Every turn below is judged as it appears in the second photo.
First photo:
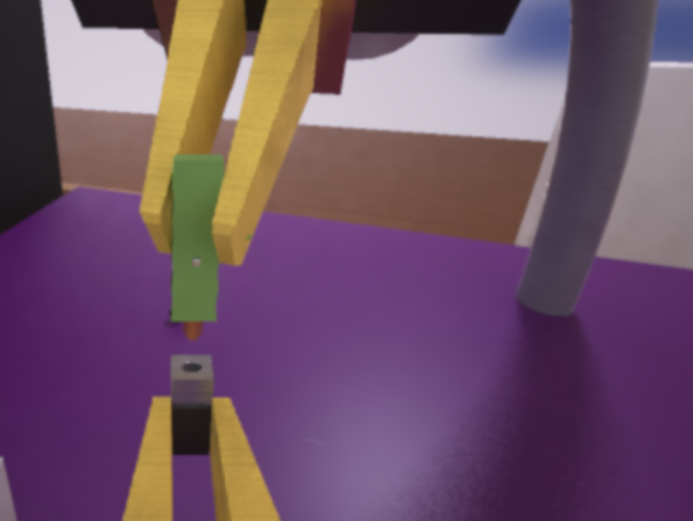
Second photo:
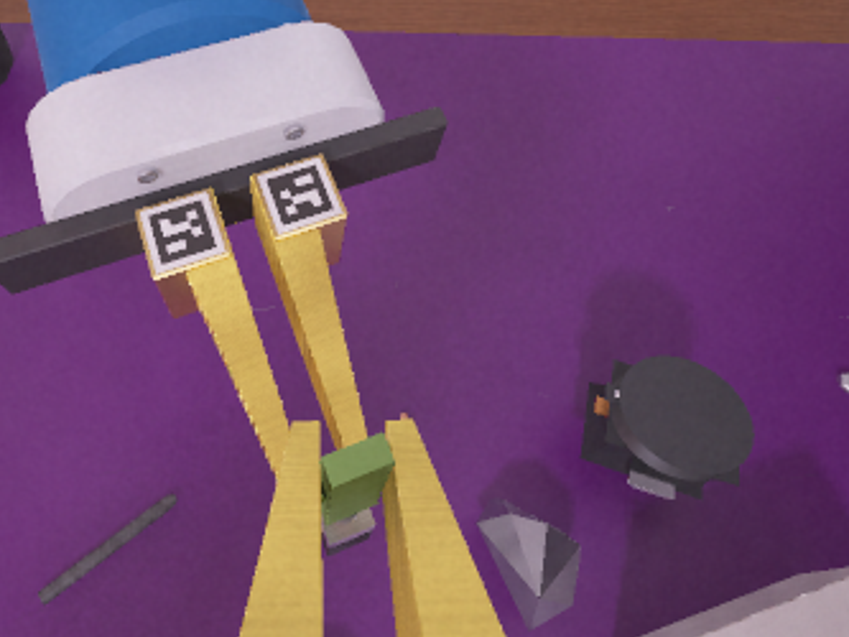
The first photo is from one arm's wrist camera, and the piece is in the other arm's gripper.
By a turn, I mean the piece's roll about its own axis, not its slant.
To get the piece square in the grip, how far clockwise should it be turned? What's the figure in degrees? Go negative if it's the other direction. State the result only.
20
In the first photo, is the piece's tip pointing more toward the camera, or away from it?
away
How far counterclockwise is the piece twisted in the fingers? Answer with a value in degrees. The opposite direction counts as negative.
20
